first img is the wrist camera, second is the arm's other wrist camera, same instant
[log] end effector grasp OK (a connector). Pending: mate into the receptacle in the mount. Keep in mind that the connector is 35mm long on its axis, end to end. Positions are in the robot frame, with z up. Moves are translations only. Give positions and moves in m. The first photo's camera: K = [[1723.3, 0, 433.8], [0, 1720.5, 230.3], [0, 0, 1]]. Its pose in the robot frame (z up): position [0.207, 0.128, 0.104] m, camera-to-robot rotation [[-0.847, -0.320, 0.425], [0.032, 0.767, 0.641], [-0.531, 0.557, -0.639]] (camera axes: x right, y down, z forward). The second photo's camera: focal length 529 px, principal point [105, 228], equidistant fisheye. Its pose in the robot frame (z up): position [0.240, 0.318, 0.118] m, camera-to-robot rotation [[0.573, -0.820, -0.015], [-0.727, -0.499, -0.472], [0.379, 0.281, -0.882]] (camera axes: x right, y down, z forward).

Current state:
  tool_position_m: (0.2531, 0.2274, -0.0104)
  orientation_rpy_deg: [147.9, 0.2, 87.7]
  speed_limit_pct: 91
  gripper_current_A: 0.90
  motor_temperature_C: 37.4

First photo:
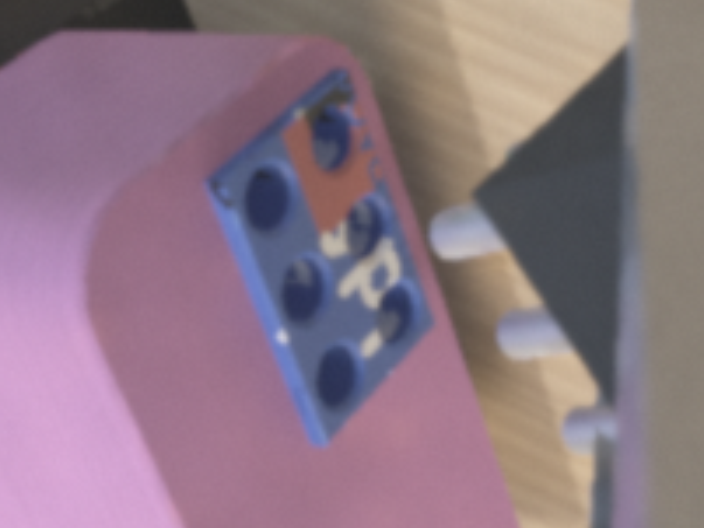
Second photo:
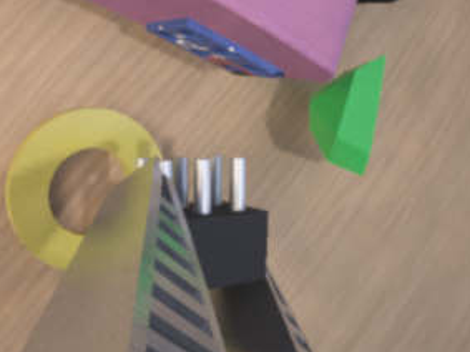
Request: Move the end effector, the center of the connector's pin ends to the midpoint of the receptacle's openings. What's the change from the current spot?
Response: (0.0292, 0.0109, -0.0042)
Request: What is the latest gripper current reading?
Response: 0.90 A
